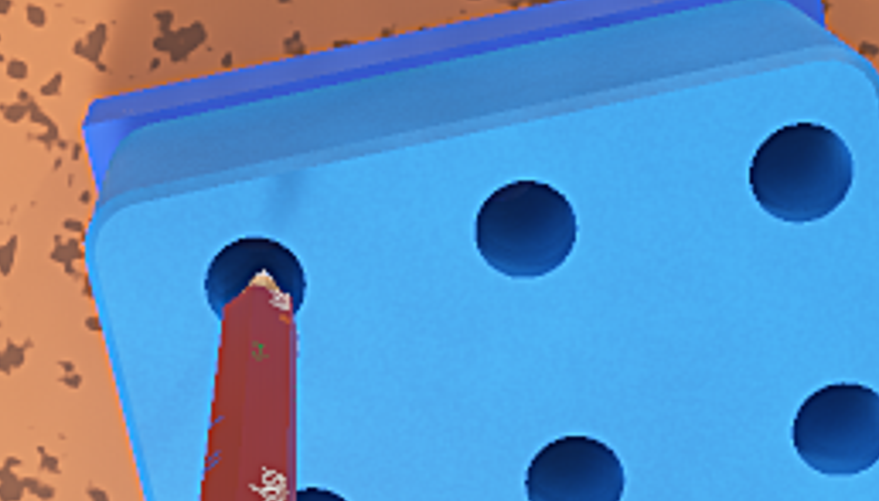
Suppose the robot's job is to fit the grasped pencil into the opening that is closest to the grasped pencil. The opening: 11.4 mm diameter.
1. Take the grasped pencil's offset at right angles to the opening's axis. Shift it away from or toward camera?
Away

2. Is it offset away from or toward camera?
Toward

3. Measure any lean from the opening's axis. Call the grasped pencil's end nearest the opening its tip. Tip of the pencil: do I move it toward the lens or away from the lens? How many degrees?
Toward the lens, 2°

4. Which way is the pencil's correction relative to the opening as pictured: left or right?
Left
